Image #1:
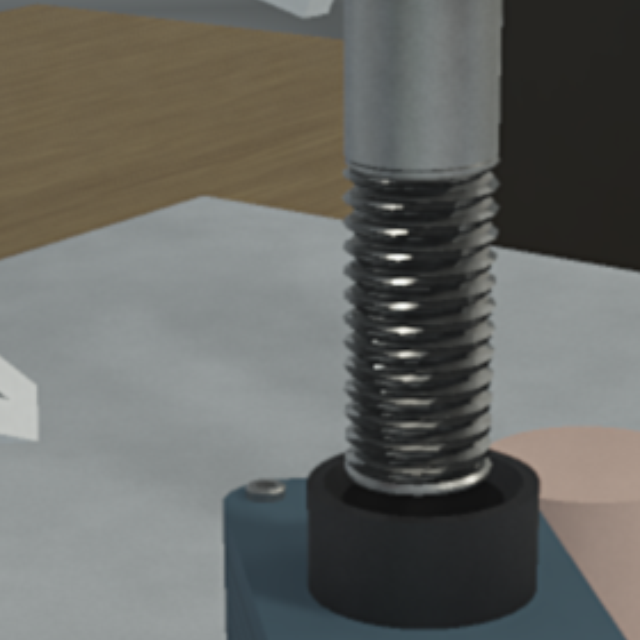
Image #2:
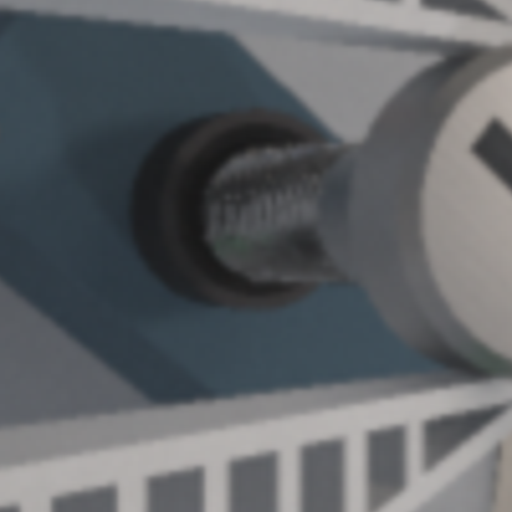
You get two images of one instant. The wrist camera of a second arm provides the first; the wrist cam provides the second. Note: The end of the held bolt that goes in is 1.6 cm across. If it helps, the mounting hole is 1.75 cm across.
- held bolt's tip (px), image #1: (417, 472)
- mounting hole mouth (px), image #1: (423, 480)
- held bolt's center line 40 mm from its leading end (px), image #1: (421, 98)
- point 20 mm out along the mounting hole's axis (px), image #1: (425, 300)
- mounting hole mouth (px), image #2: (260, 209)
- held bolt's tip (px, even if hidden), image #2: (262, 214)
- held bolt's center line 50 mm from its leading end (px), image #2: (458, 212)
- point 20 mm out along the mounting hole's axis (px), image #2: (328, 208)
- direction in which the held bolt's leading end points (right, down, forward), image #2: [-0.56, 0.04, 0.83]
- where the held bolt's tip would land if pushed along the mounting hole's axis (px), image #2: (258, 214)
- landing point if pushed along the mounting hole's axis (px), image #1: (417, 481)
